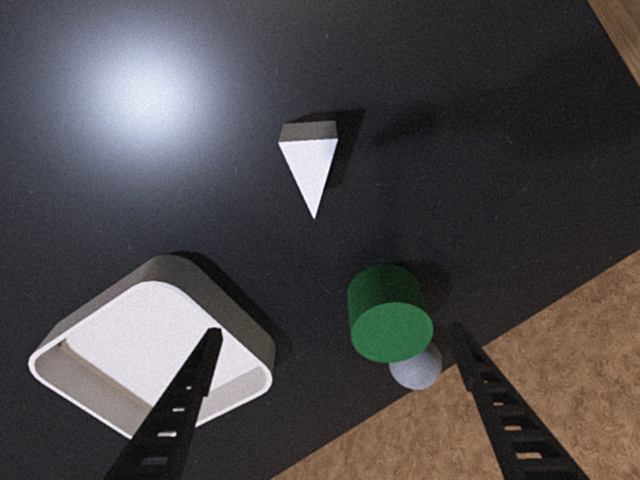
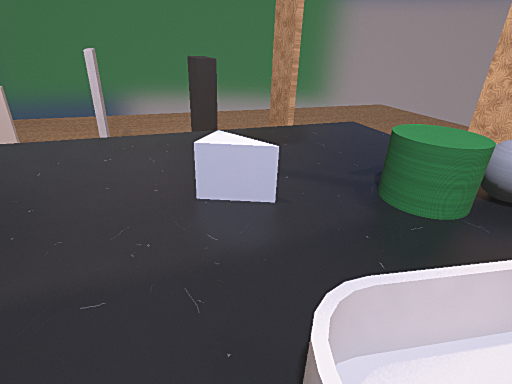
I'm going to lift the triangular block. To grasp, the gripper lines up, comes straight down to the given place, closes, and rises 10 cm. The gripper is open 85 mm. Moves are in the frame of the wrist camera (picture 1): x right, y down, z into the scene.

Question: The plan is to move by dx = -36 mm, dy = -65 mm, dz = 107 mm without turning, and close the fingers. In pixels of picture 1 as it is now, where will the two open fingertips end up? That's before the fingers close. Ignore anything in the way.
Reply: (207, 195) and (339, 191)

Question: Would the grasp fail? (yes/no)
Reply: no
